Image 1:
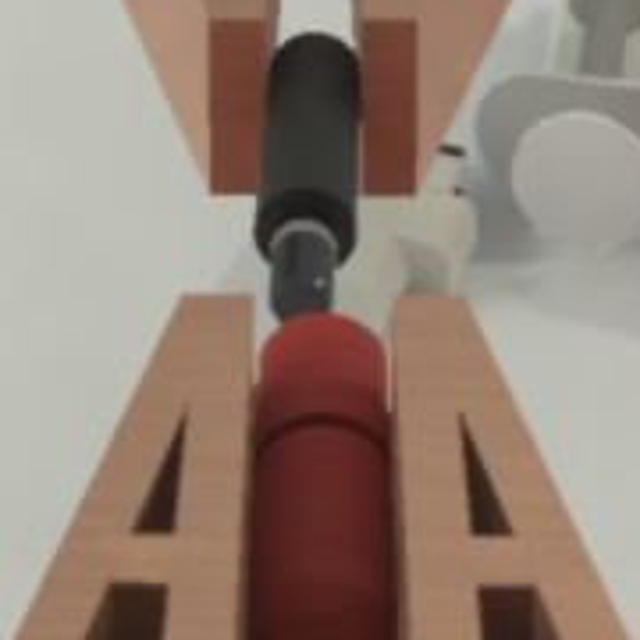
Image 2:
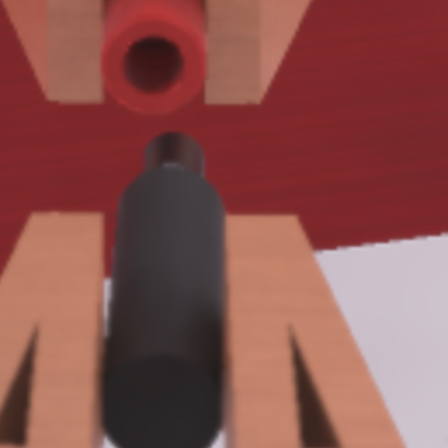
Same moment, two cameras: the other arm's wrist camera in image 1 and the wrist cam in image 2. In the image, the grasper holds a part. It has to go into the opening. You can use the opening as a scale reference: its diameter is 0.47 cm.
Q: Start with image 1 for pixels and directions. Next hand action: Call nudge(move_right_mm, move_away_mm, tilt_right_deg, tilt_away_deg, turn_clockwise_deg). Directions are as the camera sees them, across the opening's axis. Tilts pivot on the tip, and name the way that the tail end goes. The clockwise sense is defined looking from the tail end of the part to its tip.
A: nudge(1.5, -2.8, -2, -2, 0)
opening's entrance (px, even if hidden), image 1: (322, 363)
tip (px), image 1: (300, 306)
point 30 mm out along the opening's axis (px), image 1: (323, 104)
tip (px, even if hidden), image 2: (173, 156)
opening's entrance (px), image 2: (153, 66)
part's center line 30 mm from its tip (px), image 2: (162, 395)
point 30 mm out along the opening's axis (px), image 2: (151, 256)
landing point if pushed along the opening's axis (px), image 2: (173, 101)
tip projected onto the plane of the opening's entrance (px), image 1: (298, 400)

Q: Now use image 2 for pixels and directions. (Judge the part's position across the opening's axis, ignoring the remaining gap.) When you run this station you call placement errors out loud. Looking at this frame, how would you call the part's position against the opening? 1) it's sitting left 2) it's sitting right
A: 2

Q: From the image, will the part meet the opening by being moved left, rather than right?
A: Yes
